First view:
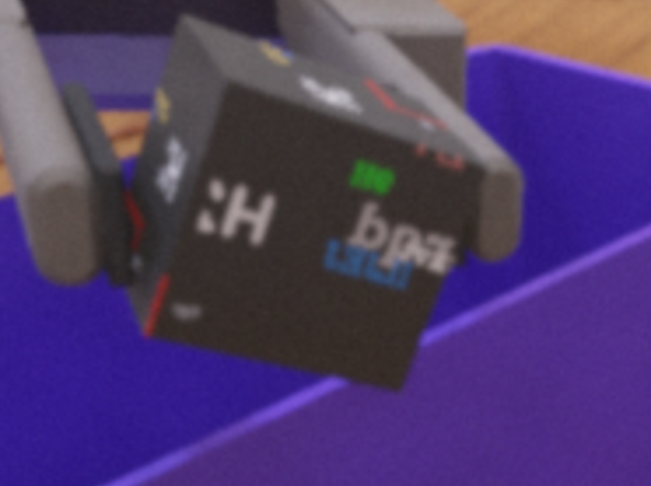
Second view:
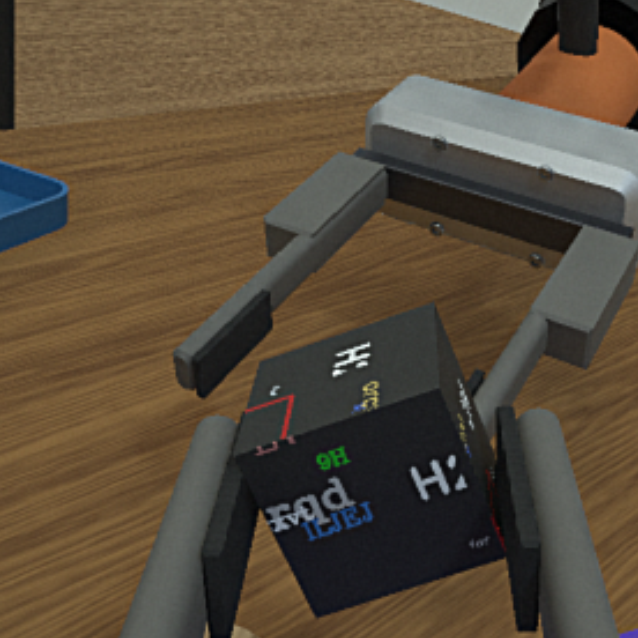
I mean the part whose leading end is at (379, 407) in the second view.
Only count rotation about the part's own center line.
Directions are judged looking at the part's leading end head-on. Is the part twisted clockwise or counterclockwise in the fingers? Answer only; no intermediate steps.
clockwise
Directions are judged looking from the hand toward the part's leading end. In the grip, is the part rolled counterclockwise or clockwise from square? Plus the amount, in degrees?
20° counterclockwise
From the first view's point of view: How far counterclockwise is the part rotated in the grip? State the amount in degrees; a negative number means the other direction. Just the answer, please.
-20
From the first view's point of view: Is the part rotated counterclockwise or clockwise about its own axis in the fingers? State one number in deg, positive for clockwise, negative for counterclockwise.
20
